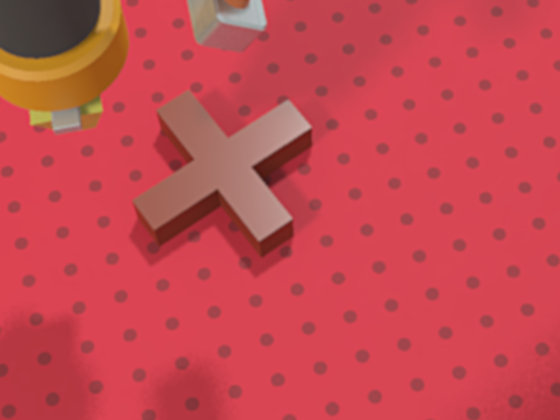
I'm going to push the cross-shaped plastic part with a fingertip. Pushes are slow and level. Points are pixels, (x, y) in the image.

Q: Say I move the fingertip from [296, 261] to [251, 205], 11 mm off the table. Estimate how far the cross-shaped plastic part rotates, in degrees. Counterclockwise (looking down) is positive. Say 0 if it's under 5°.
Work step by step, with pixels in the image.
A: In the image, it goes mostly up.
The center of mass is at [224, 172].
The push's line passes through the center of mass.
Pushing up, through the center of mass, slides it with almost no turn.
Answer: 0
